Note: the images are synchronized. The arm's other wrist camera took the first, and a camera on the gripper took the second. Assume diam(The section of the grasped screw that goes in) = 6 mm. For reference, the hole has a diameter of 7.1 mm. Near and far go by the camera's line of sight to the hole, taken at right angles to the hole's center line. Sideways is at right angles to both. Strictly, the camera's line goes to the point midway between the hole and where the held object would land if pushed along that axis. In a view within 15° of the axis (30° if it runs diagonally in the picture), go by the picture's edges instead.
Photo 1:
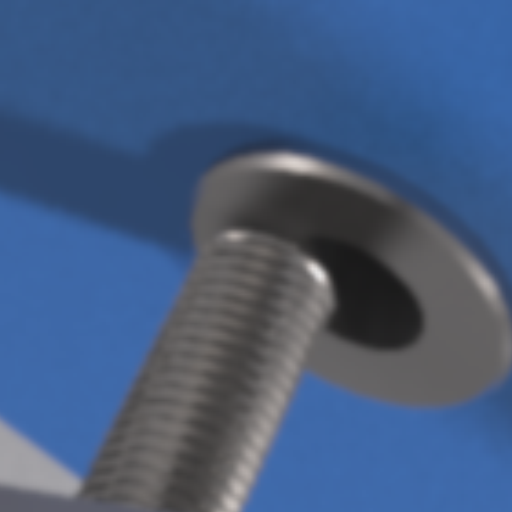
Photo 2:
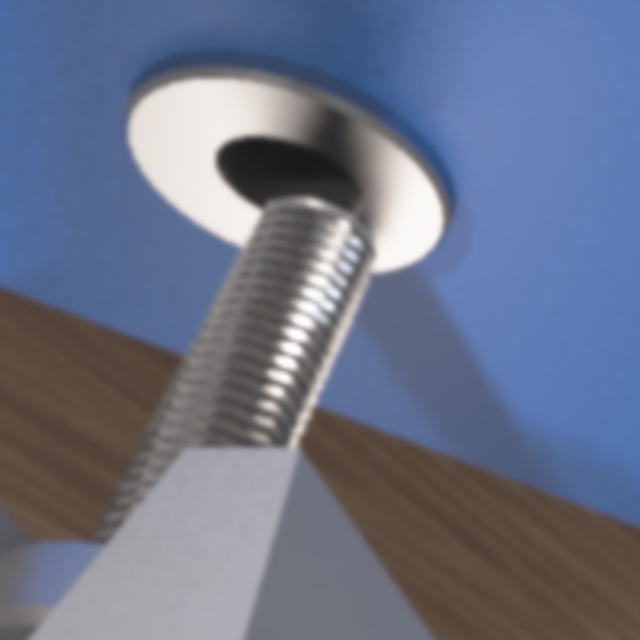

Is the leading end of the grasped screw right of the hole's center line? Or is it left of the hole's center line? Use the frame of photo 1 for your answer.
Left

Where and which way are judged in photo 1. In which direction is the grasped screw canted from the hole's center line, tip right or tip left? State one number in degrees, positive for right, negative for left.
-7

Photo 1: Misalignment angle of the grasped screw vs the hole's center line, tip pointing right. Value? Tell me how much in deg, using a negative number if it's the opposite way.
-7
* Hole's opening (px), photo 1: (350, 294)
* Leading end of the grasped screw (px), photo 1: (268, 277)
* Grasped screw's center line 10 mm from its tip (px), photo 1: (196, 427)
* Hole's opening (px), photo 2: (290, 182)
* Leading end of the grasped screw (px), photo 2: (320, 236)
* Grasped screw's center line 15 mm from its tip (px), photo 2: (221, 440)
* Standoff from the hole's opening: 0.6 mm
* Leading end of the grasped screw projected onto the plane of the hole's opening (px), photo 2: (323, 228)
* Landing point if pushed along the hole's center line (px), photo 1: (274, 270)

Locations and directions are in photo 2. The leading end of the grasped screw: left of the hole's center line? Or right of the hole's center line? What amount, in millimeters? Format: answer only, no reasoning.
Right, 2.1 mm

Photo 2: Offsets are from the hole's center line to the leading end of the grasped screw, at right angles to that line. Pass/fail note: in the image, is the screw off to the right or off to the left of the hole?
Off to the right
